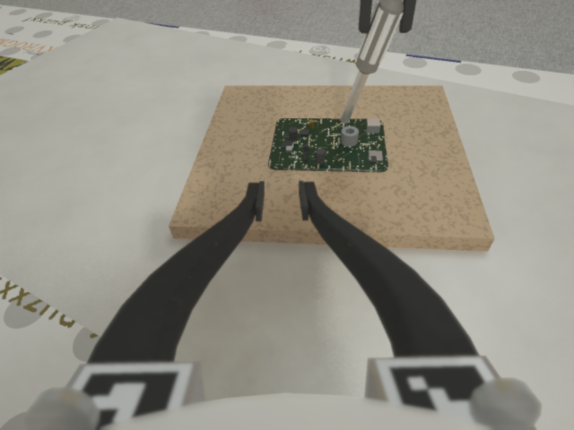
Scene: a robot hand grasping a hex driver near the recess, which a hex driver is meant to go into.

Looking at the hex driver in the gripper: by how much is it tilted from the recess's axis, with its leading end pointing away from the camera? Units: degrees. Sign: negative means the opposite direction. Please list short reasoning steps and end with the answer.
If it were straight, the hex driver would be seen about 57° from end-on
It's seen about 50° from end-on
Its top leans 57 - 50 = 7° nearer to the camera, so its leading end points further from the camera
Final answer: 7

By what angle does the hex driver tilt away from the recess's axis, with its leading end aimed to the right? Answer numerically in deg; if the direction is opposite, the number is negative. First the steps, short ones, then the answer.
Leading end at (344, 120)
50 mm back along its center line: (369, 59)
If it were straight, that would be at (348, 51)
The difference has a component of 20.9 px to the right
At about 1.65 px/mm, that's 20.9 / 1.65 = 12.7 mm
Its top leans asin(12.7 / 50) = 15° that way, so its leading end points to the left
Final answer: -15

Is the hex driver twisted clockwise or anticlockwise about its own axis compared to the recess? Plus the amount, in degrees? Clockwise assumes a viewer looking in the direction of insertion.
Can't tell exactly from this view: somewhere between 21 deg clockwise and 21 deg anticlockwise. I'd look again from closer, or from another side.

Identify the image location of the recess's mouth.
(350, 131)

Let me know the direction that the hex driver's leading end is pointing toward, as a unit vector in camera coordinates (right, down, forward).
[-0.18, 0.54, 0.82]

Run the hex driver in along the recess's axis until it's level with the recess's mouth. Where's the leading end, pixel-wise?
(343, 131)
